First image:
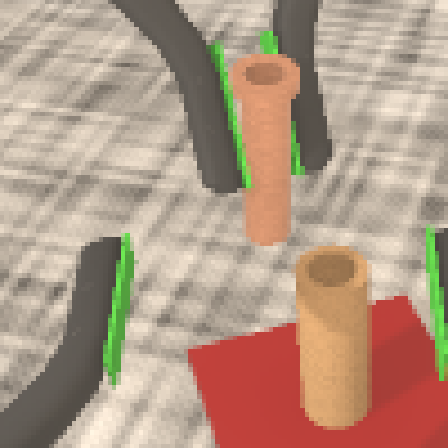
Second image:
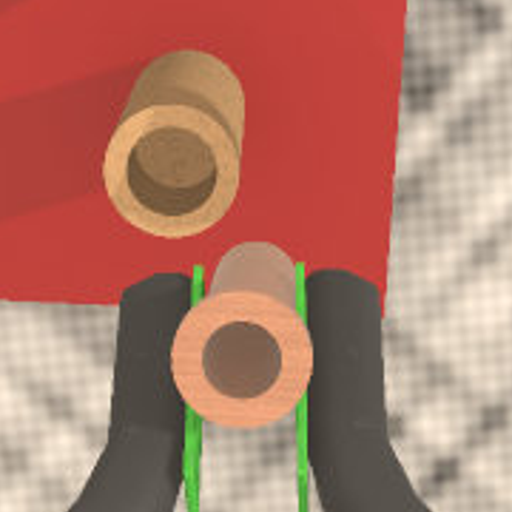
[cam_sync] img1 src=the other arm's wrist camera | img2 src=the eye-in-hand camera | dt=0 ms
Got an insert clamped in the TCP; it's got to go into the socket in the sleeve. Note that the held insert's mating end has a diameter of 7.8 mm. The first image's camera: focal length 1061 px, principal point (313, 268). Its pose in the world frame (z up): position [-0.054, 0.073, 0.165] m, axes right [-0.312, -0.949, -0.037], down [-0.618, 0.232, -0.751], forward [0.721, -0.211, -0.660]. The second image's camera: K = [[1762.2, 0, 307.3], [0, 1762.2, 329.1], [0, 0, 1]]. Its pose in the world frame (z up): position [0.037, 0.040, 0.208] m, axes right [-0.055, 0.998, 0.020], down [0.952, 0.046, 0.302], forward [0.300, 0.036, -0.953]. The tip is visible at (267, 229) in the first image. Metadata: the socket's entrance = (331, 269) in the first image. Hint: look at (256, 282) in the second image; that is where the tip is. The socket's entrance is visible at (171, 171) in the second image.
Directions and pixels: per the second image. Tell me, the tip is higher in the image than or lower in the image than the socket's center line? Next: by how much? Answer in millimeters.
Lower, 9.7 mm
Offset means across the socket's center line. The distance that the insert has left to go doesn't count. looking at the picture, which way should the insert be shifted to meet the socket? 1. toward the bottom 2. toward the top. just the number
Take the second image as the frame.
2
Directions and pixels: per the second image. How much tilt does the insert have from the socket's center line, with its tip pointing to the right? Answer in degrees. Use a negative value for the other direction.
+1
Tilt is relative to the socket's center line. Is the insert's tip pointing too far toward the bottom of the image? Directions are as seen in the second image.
Yes
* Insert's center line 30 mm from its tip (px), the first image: (265, 85)
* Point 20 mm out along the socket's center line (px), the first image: (328, 172)
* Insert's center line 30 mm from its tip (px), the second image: (242, 354)
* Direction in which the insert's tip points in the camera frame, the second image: [0.00, -0.21, 0.98]
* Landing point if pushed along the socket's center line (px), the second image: (256, 271)
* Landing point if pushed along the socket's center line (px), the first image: (268, 247)
